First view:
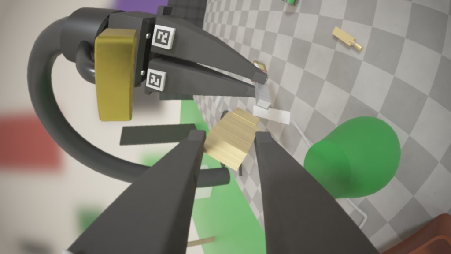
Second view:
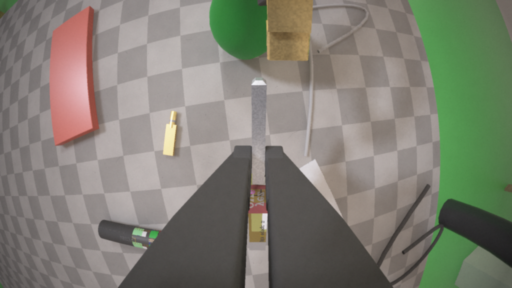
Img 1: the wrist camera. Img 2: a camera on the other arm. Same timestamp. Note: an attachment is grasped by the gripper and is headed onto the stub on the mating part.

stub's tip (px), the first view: (263, 105)
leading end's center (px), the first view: (244, 120)
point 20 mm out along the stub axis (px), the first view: (266, 120)
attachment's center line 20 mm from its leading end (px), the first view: (235, 134)
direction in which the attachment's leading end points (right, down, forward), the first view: [0.36, -0.43, 0.83]
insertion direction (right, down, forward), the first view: [0.12, -0.57, 0.81]
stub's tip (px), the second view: (259, 79)
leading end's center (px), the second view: (285, 52)
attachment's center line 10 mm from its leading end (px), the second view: (286, 25)
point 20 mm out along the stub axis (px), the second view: (259, 32)
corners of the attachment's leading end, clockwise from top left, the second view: (266, 44), (300, 45), (308, 61), (267, 60)
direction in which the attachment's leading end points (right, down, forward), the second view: [0.04, 0.70, 0.72]
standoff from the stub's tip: 12.6 mm
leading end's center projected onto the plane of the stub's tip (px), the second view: (284, 85)
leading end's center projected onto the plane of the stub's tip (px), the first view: (245, 111)

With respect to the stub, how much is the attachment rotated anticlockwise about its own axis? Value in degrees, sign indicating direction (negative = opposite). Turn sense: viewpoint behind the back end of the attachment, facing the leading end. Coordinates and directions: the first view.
-1

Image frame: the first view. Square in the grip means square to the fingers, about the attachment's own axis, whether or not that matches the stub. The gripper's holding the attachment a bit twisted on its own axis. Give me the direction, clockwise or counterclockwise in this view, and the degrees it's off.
Clockwise, 21°

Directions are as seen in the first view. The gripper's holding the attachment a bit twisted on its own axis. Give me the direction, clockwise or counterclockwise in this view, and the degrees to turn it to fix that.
Counterclockwise, 21°

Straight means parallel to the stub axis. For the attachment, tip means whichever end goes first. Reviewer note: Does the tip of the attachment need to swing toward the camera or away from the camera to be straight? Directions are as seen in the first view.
The tip needs to swing 9° toward the camera.

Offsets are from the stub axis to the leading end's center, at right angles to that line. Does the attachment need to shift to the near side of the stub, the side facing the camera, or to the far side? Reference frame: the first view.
near

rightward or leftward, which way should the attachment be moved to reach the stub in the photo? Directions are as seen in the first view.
rightward

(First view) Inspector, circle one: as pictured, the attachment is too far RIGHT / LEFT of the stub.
Left

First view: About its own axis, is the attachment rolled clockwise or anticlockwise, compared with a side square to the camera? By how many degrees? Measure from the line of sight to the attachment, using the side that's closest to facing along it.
7 deg anticlockwise

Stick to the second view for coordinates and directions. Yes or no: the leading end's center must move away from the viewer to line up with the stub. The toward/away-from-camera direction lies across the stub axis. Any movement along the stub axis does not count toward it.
yes

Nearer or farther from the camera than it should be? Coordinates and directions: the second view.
nearer
